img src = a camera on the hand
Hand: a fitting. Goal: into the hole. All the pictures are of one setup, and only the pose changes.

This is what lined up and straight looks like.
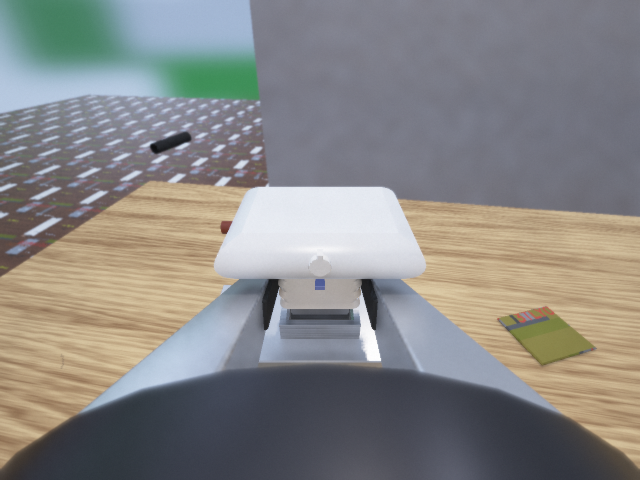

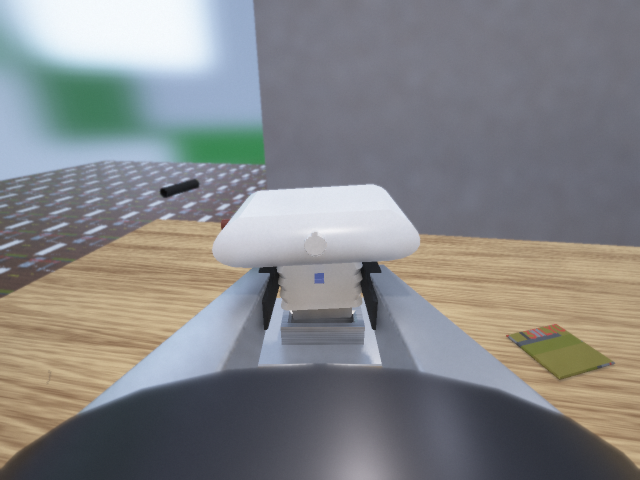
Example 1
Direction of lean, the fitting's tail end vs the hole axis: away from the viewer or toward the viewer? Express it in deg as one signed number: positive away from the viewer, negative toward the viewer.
0

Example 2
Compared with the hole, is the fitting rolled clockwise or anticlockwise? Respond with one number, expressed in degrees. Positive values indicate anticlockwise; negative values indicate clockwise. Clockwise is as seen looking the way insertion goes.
0

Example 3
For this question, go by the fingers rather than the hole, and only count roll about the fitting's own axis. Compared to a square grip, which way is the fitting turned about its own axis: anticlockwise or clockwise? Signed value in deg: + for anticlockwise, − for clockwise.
0

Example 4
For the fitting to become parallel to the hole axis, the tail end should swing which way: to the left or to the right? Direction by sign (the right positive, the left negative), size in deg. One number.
3
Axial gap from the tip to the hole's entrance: 0.7 mm

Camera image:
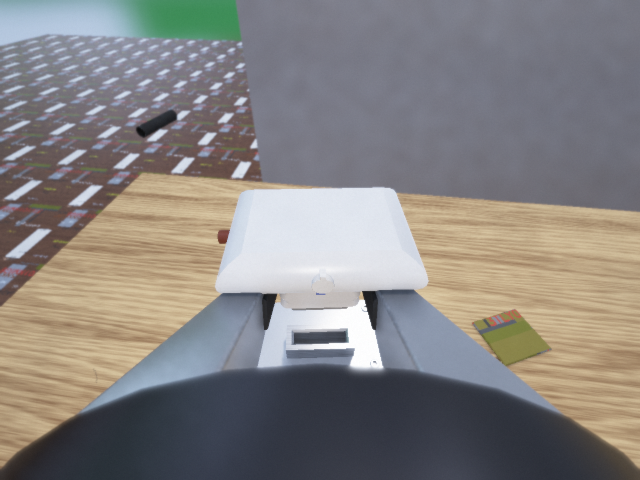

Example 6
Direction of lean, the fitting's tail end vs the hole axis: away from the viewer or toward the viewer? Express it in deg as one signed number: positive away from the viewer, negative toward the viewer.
0

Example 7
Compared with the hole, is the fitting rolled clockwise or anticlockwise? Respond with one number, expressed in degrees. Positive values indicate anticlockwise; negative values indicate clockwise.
0

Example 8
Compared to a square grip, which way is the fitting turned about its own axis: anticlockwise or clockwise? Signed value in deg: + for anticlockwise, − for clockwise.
2

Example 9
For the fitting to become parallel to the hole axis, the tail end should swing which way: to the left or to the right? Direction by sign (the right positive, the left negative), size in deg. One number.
0
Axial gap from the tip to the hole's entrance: 23.9 mm

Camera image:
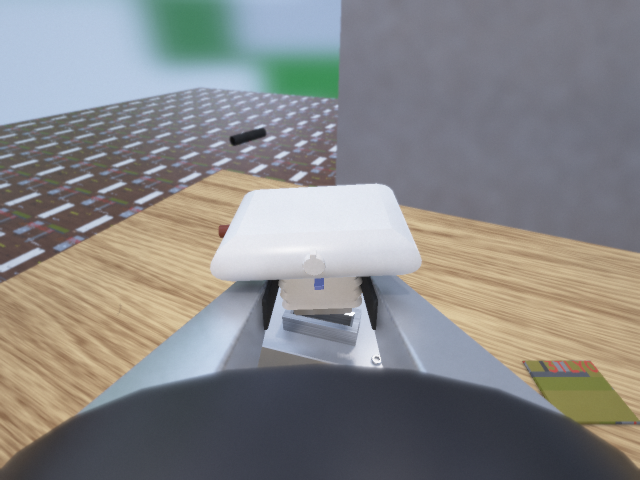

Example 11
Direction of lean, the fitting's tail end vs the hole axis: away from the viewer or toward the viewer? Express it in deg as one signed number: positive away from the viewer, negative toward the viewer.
0

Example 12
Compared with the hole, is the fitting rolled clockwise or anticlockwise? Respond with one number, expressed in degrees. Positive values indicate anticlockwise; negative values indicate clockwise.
15

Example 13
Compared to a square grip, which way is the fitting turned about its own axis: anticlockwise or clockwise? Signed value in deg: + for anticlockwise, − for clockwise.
-1

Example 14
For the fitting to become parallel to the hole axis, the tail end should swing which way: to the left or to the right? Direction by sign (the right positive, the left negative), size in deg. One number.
4
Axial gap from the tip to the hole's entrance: 5.6 mm

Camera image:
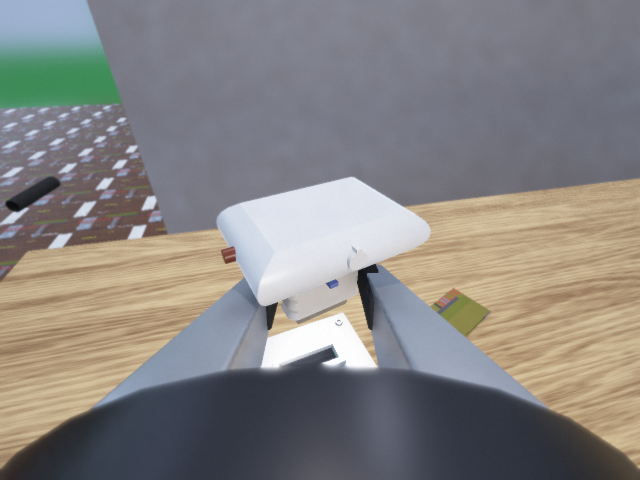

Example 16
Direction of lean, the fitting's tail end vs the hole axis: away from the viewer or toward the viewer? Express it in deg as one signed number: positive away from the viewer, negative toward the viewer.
1

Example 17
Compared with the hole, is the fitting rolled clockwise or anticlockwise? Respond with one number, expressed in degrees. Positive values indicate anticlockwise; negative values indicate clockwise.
6

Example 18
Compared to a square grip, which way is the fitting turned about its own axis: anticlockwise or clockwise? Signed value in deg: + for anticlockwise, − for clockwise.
30

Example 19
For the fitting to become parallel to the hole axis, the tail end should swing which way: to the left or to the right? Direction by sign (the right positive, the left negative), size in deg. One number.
0
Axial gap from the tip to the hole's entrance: 28.5 mm

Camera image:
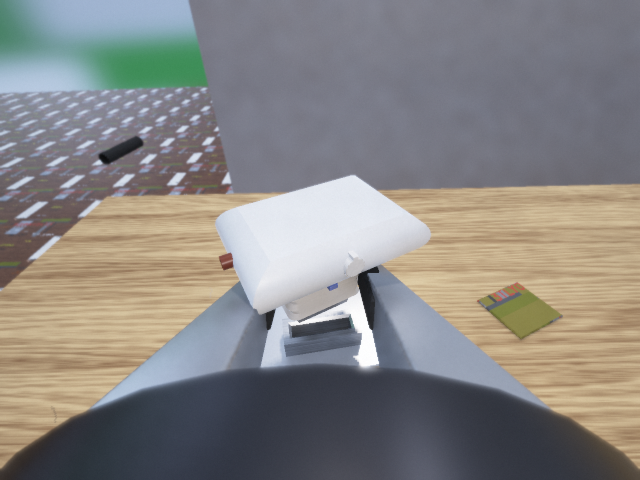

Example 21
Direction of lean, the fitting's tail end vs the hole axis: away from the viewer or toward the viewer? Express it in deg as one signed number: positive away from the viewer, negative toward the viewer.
0

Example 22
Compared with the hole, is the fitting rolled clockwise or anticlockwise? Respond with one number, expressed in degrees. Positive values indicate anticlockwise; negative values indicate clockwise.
19

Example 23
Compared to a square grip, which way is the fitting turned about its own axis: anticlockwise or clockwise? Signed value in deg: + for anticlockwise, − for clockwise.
28

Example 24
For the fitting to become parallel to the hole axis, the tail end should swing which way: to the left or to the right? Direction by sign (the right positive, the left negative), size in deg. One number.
0
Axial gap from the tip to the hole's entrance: 7.1 mm

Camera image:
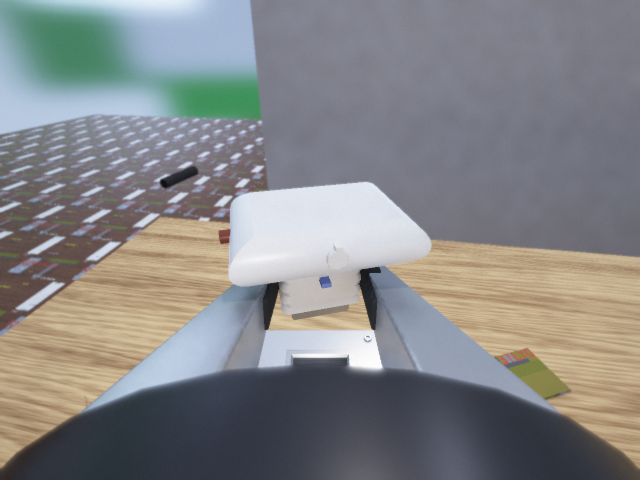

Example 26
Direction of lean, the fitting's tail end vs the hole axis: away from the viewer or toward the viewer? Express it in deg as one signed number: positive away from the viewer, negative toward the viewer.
0

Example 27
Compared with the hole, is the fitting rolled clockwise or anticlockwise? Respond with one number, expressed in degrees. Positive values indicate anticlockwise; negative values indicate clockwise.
14

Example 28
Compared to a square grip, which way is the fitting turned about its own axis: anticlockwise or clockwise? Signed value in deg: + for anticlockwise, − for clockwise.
14

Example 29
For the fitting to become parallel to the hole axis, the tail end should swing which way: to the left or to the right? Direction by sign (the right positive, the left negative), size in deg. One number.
0
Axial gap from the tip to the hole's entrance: 29.0 mm

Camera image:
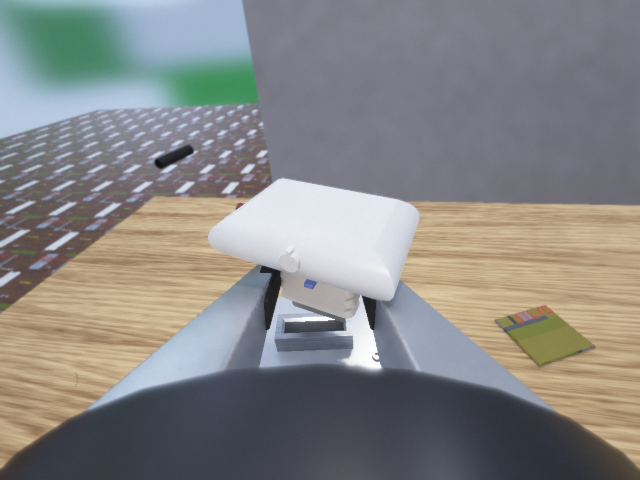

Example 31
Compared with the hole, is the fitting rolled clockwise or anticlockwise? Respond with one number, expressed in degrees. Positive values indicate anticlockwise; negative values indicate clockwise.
-24

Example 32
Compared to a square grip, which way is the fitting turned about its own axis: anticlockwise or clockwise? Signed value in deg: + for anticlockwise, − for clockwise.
-24

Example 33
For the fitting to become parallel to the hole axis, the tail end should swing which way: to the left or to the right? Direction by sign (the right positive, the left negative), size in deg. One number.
-4
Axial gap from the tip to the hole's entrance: 7.5 mm
